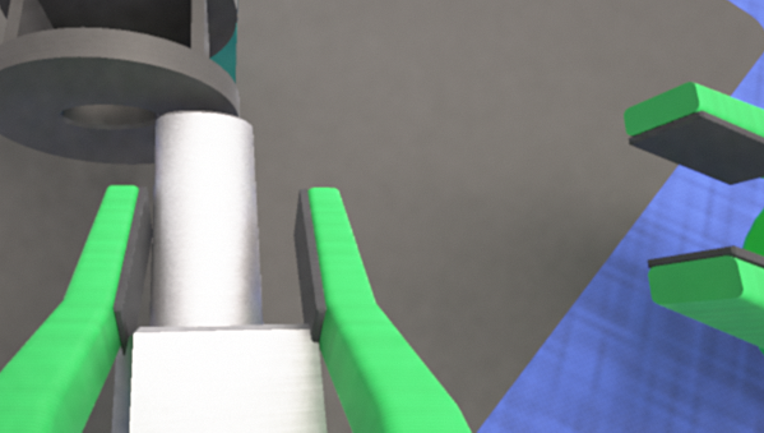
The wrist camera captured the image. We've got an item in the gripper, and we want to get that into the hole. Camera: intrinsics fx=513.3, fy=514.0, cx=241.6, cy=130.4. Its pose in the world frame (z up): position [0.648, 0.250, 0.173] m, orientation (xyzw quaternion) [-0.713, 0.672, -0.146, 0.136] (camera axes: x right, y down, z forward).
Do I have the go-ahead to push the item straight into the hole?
Not yet. Tilt the item's rear end 2° further from the camera, pivoting on its tip. Twist it 16° anticlockwise, as seen from its rear end. Move the item 22.1 mm to the left and 12.1 mm further from the camera. Then guide it straight in.
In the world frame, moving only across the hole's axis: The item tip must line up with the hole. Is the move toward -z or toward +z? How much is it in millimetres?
-z, 8.7 mm
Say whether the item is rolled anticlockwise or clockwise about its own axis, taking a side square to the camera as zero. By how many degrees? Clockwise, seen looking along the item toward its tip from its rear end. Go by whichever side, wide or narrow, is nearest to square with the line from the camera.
clockwise, 14°
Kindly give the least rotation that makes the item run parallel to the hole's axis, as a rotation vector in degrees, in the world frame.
[0, -2, -1]
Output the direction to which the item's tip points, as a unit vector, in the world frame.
[1.00, 0.09, -0.03]
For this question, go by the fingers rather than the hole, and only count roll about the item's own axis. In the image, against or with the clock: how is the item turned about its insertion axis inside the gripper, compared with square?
with the clock
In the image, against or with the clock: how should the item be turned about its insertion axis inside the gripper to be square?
against the clock
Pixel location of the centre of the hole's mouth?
(109, 117)
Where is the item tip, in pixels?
(205, 121)
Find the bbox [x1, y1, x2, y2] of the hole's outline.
[60, 106, 157, 128]
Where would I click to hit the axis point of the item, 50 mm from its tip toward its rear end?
(208, 364)
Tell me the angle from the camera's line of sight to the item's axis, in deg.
64°
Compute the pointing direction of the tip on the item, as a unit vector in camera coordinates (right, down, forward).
[-0.04, -0.91, 0.42]
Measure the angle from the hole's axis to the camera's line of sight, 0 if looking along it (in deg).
66°
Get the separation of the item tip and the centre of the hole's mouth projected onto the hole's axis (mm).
4.9 mm
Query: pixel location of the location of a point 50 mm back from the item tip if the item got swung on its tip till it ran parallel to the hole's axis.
(202, 364)
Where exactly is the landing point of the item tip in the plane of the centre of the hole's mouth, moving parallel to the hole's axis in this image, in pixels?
(205, 101)
